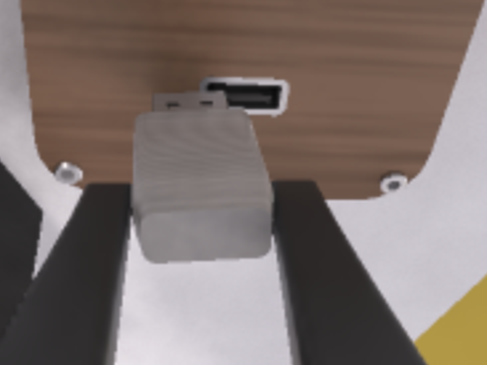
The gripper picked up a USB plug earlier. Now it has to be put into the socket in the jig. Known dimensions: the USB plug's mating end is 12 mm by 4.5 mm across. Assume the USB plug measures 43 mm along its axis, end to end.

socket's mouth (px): (243, 96)
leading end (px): (188, 104)
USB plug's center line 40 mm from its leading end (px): (205, 222)
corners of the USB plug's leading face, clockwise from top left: (151, 93), (224, 90), (224, 116), (152, 119)
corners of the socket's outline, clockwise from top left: (207, 82), (282, 85), (278, 109), (204, 106)
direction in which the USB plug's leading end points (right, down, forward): [-0.08, -0.48, 0.88]
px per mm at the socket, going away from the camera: 4.9
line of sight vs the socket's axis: 37 degrees
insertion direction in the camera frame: [-0.04, -0.71, 0.71]
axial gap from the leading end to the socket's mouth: 2.1 mm
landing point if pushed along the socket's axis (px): (188, 97)

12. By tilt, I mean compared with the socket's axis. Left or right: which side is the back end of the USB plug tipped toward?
Right

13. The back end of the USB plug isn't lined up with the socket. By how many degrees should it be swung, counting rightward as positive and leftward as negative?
-3°

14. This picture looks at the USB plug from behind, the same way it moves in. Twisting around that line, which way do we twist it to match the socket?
Clockwise.

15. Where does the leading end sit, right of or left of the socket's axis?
left

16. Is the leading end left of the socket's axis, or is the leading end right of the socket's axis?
left

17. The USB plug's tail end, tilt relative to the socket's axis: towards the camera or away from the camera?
towards

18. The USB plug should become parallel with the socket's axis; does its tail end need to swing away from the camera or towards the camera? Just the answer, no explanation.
away

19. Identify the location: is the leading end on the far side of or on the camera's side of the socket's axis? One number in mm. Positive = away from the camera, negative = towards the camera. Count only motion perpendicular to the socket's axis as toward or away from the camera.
-0.6
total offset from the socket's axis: 9.2 mm
